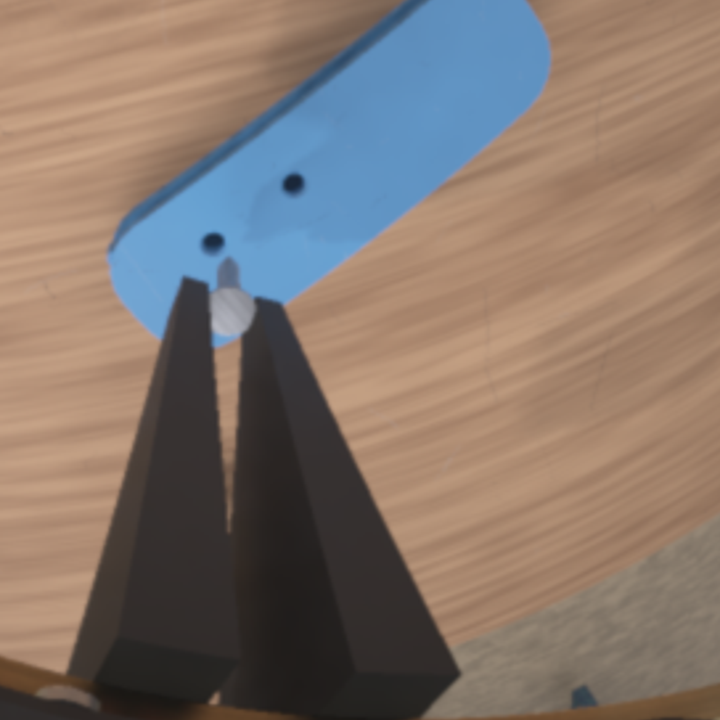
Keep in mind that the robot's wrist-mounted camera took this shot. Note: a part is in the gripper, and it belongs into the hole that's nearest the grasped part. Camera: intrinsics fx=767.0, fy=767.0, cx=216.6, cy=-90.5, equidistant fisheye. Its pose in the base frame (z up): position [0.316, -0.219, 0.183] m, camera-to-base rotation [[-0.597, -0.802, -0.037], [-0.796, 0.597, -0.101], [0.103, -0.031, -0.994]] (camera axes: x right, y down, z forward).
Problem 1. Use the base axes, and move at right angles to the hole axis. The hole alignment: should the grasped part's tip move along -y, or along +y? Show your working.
Move right ≈ -2.4 mm, along [-0.39, -0.92, 0.00]
Move farther from the camera ≈ -1.5 mm, along [-0.92, 0.39, 0.00]
y: -2.4 × -0.92 + -1.5 × 0.39 = 1.6 mm
Final answer: +y

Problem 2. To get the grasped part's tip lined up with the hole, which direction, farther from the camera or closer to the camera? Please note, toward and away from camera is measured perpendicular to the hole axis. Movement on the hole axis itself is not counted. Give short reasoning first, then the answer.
Tip at (228, 257), hole at (214, 243)
Gap along the axis ≈ 6.3 mm
Pushed straight in, it lands at (225, 246)
Its miss has a component of 5.8 px farther from the camera
Scale that way ≈ 3.78 px/mm
Offset = 5.8 / 3.78 = 1.5 mm
Final answer: Closer

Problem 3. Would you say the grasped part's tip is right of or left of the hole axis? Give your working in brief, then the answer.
Tip at (228, 257), hole at (214, 243)
Gap along the axis ≈ 6.3 mm
Pushed straight in, it lands at (225, 246)
Its miss has a component of 10.3 px right
Scale that way ≈ 4.26 px/mm
Offset = 10.3 / 4.26 = 2.4 mm
Final answer: Right

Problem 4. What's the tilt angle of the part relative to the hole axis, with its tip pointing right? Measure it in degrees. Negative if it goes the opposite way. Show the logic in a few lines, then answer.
Tip at (228, 257)
20 mm back along its center line: (228, 292)
If it were straight, that would be at (240, 295)
The difference has a component of 10.2 px left
At about 4.93 px/mm, that's 10.2 / 4.93 = 2.1 mm
Its back end leans asin(2.1 / 20) = 6° that way, so its tip points right
Final answer: 6

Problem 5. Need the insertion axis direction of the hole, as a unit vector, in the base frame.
[0.00, 0.00, -1.00]

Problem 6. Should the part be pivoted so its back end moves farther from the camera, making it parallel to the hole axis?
Yes

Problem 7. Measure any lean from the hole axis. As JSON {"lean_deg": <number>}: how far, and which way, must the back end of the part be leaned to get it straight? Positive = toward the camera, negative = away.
{"lean_deg": -4}
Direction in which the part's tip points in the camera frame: [0.01, 0.07, 1.00]
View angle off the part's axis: 22°
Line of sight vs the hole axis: 24°
